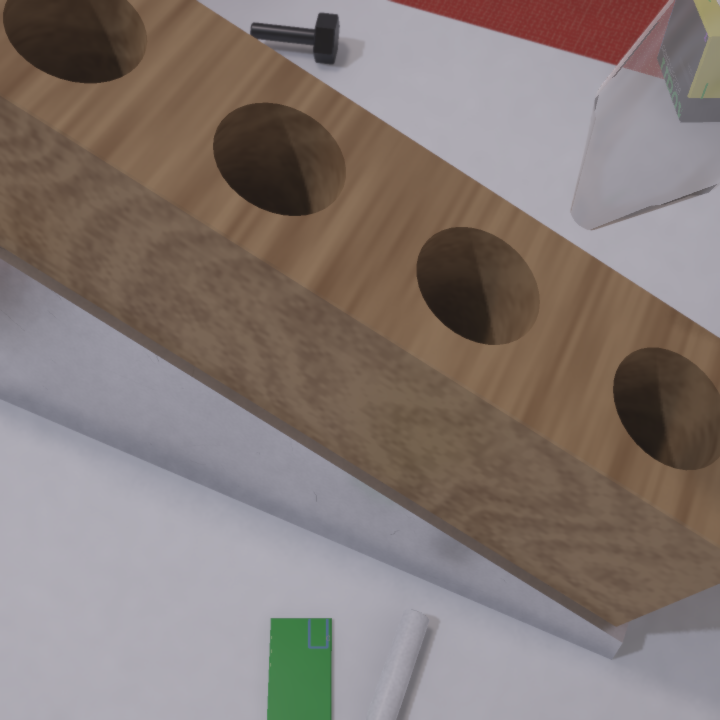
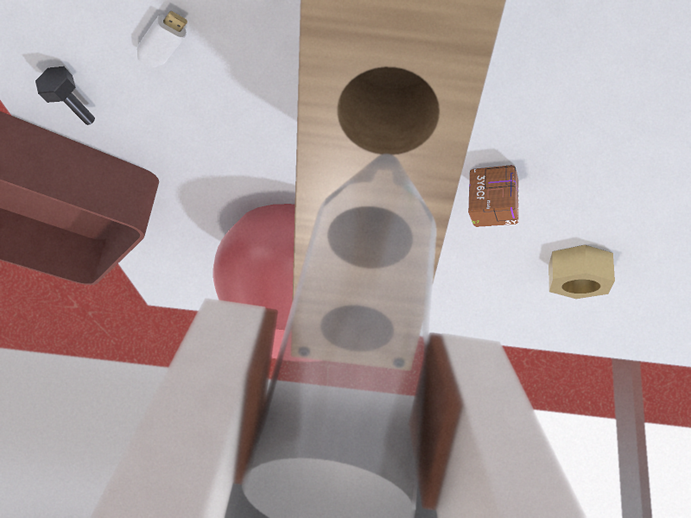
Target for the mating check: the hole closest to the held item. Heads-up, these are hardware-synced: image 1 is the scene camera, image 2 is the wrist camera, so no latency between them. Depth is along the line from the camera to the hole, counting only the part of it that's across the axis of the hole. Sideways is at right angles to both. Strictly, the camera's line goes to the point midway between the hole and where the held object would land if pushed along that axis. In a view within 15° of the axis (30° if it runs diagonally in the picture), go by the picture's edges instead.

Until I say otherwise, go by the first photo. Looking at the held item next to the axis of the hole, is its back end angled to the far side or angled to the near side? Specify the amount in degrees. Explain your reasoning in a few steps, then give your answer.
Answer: If it were straight, the held item would be seen about 48° from end-on
It's seen about 51° from end-on
Its back end leans 51 - 48 = 3° to the far side, so its tip points to the near side
Answer: 3° to the far side
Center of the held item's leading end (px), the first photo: x=585, y=216
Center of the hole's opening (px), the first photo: x=479, y=284
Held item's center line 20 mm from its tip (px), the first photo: x=649, y=145
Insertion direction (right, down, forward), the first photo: [-0.34, 0.44, 0.83]
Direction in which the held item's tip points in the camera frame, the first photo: [-0.37, 0.48, 0.80]
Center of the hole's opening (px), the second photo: x=388, y=113
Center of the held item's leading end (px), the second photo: x=386, y=165
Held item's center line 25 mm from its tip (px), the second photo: x=374, y=235
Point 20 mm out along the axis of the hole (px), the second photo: x=384, y=155
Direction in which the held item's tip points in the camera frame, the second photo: [0.15, -0.70, 0.70]
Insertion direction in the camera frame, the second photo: [0.09, -0.71, 0.70]
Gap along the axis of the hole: 32.5 mm
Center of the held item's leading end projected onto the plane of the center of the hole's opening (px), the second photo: x=392, y=92
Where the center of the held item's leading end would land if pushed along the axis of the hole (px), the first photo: x=504, y=302

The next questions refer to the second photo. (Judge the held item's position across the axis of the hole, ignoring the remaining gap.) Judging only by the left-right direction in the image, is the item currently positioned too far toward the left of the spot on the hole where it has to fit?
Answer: No

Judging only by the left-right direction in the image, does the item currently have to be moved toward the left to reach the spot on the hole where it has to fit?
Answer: Yes
